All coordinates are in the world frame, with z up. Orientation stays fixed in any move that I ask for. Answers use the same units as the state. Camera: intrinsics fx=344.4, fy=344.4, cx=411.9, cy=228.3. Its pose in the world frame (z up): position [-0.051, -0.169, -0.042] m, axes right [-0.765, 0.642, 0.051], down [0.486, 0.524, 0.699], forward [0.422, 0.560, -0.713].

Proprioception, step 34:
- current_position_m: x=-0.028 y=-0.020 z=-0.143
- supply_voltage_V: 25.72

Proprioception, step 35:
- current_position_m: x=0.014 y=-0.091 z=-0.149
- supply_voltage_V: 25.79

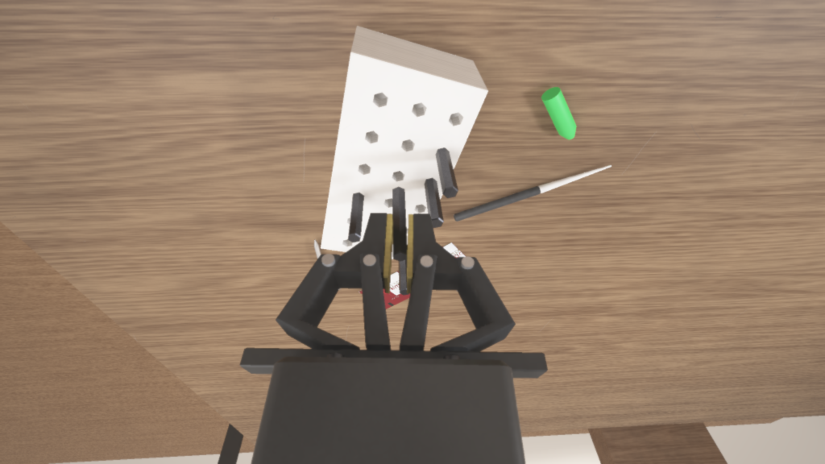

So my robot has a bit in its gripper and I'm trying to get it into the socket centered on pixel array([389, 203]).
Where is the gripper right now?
x=0.014 y=-0.091 z=-0.149

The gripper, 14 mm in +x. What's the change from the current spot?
x=0.014 y=0.000 z=0.000
